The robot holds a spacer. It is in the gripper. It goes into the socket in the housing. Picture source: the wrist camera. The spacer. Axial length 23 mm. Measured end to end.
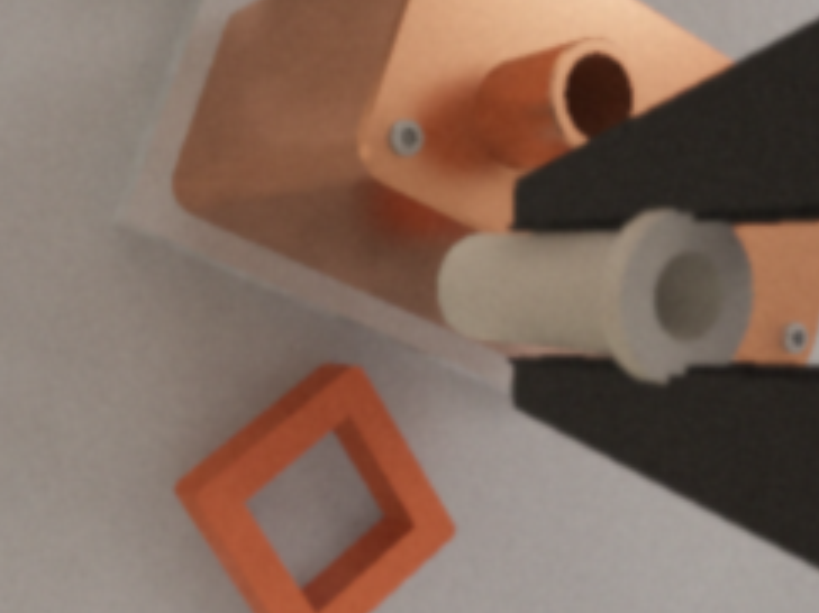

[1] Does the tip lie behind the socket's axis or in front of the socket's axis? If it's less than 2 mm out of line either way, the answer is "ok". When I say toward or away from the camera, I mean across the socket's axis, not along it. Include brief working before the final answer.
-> Tip at [481, 286], socket at [599, 96]
Gap along the axis ≈ 11.7 mm
Pushed straight in, it lands at [405, 287]
Its miss has a component of 213.2 px toward the viewer
Scale that way ≈ 7.66 px/mm
Offset = 213.2 / 7.66 = 27.8 mm
Answer: In front
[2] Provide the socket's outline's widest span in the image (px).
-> 91 px
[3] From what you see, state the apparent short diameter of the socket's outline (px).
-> 70 px
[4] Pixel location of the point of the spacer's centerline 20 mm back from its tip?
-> [658, 295]
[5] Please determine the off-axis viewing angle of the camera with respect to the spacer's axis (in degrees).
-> 39 deg
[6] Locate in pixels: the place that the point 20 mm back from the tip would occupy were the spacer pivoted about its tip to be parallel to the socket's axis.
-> [658, 284]
